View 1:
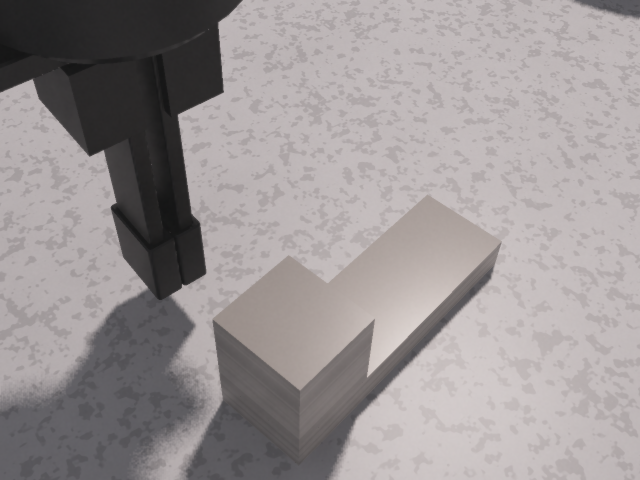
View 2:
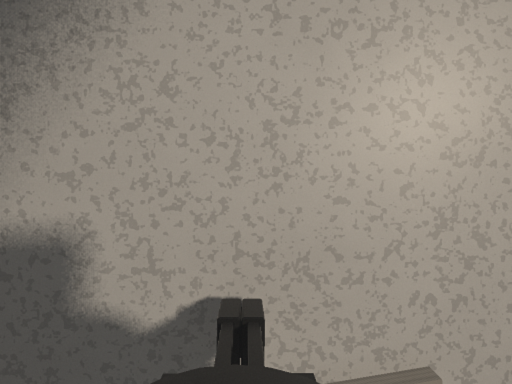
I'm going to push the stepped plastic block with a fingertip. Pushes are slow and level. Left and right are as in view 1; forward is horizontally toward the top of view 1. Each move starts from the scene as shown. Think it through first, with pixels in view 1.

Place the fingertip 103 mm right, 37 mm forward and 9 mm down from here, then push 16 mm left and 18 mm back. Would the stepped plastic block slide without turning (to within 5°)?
Center of mass: (340, 329)
Path: (491, 199) to (449, 239)
The line of the push goes through the center of mass.
That leaves almost no lever to turn it.
Answer: Yes

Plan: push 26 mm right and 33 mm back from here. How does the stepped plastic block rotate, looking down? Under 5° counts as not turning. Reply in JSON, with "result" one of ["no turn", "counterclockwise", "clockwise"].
Center of mass: (340, 329)
Path: (164, 265) to (247, 362)
Looking along the push, its line passes 27 mm right of the center of mass.
Pushing on the right turns it counterclockwise.
Answer: {"result": "counterclockwise"}

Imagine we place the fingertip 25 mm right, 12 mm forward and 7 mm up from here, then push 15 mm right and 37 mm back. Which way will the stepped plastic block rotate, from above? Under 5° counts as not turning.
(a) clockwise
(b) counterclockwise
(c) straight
Center of mass: (340, 329)
Path: (252, 221) to (302, 325)
Looking along the push, its line passes 11 mm right of the center of mass.
Pushing on the right turns it counterclockwise.
Answer: b

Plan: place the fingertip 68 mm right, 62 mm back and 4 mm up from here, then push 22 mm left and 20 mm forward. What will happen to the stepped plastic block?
Center of mass: (340, 329)
Path: (411, 458) to (319, 385)
Looking along the push, its line passes 19 mm left of the center of mass.
Pushing on the left turns it clockwise.
Answer: It slides, and turns clockwise by about 15° (seen from above).

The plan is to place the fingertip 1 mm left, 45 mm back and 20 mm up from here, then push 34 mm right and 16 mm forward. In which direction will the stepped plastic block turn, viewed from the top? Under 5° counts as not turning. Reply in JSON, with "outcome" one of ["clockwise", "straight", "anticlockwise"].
Center of mass: (340, 329)
Path: (130, 364) to (271, 312)
The line of the push goes through the center of mass.
That leaves almost no lever to turn it.
Answer: {"outcome": "straight"}
